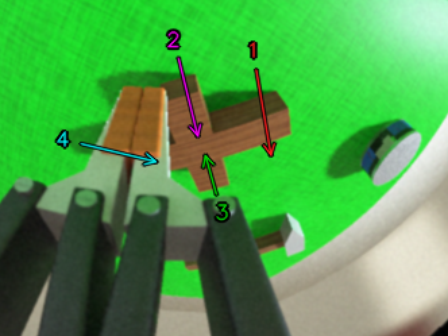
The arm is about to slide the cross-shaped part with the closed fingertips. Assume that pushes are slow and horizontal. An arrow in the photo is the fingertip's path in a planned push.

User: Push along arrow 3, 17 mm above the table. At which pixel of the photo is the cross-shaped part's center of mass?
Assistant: (197, 140)

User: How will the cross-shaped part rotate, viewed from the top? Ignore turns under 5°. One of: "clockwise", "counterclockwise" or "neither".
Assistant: neither
